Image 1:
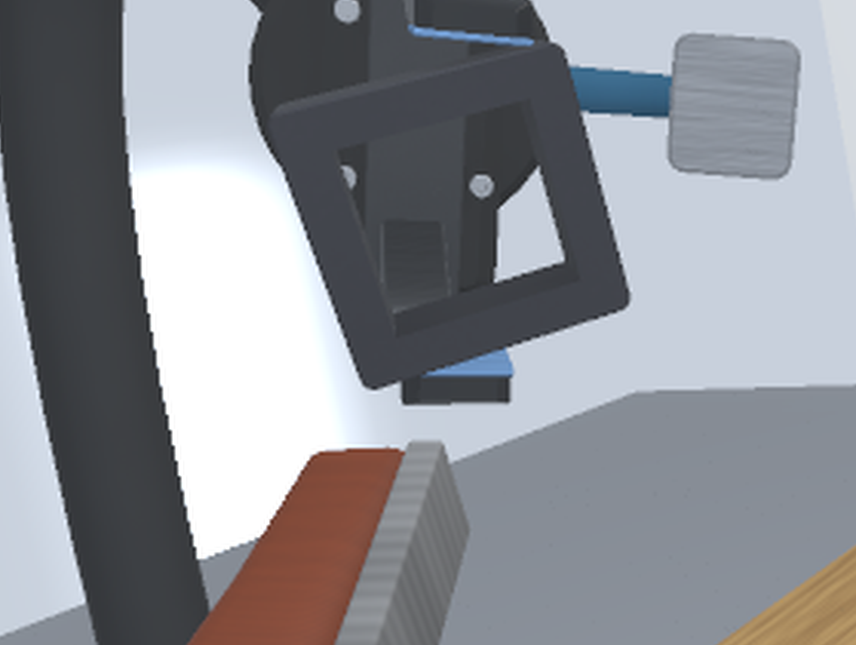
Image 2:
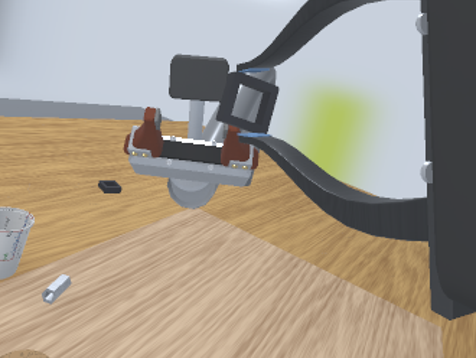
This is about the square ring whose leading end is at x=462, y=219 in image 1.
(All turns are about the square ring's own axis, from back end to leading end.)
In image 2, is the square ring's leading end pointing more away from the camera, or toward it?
Away
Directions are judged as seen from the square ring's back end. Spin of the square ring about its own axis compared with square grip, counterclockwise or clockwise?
Clockwise
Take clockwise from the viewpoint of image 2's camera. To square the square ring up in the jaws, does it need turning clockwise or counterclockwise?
Counterclockwise
